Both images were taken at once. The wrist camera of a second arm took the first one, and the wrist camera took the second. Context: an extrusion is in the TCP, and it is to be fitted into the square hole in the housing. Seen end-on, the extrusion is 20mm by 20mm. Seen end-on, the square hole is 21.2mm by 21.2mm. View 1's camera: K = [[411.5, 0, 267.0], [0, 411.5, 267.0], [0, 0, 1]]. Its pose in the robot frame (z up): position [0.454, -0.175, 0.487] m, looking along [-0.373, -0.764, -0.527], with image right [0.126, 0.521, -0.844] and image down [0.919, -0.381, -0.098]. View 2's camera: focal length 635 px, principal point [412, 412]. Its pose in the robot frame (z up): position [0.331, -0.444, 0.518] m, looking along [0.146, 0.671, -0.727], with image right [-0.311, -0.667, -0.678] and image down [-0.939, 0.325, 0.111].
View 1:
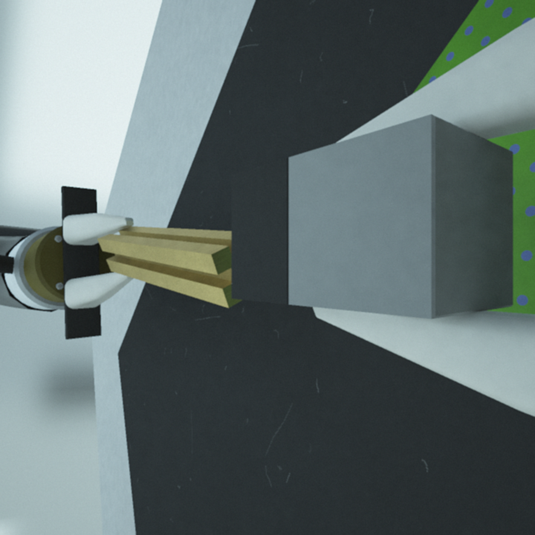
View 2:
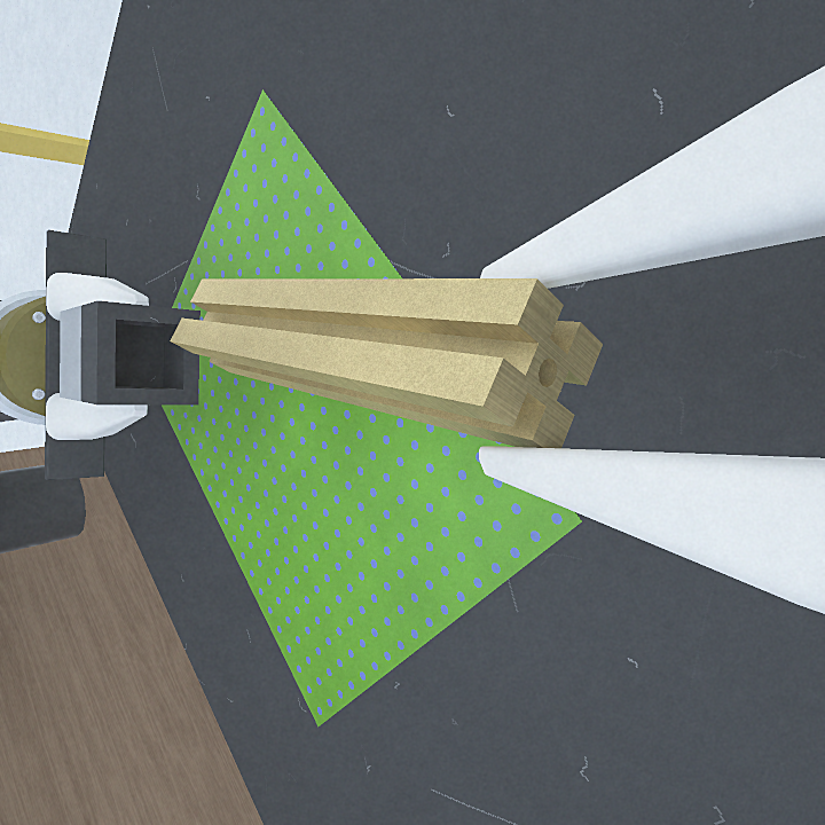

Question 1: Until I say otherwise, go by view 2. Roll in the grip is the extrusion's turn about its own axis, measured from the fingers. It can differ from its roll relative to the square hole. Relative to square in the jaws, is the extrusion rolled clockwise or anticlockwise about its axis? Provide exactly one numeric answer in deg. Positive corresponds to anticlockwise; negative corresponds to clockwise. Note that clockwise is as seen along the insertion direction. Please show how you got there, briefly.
Across its tip, its midline runs from [201, 357] to [231, 297]
Square in the fingers, that would run from [214, 361] to [218, 292]
So it's rolled about 23° clockwise
Answer: -23
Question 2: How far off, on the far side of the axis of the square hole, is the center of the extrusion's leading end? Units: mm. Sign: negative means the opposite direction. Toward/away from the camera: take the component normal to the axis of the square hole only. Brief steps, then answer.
View 2: tip at [216, 327], square hole at [150, 355]
View 1: tip at [243, 269], square hole at [278, 239]
Let g be the gap along the axis, d the offset away from view 2's camera, and s the offset downward in view 2
s ≈ -7.3 mm
In view 2 it looks 18.2 mm out along the axis: 0.3 g + 0.95 d + 0.05 s = 18.2
In view 1 it looks 13.1 mm out along the axis: 0.66 g - 0.73 d - 0.18 s = 13.1
Solving: g = 29.3 mm, d = 10.3 mm
Answer: 10.3
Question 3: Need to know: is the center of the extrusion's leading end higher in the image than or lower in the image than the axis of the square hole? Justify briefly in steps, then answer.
Tip at [216, 327], square hole at [150, 355]
Gap along the axis ≈ 29.4 mm
Pushed straight in, it lands at [180, 330]
Its miss has a component of 22.8 px toward the top of the picture
Scale that way ≈ 3.12 px/mm
Offset = 22.8 / 3.12 = 7.3 mm
Answer: Higher
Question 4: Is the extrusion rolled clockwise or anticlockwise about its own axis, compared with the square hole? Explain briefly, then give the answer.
Across its tip, its midline runs from [201, 357] to [231, 297]
Matched to the square hole, that would run from [214, 361] to [218, 292]
So it's rolled about 24° clockwise
Answer: Clockwise
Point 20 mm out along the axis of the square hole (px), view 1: [236, 242]
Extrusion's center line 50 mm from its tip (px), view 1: [177, 258]
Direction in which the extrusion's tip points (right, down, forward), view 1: [0.63, 0.10, -0.77]
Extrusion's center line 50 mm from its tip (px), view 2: [303, 339]
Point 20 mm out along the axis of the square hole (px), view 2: [172, 355]
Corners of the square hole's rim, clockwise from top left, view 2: [115, 319], [184, 325], [183, 389], [115, 388]
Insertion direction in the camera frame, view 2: [-0.64, -0.06, 0.77]
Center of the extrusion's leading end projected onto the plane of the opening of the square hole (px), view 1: [302, 270]
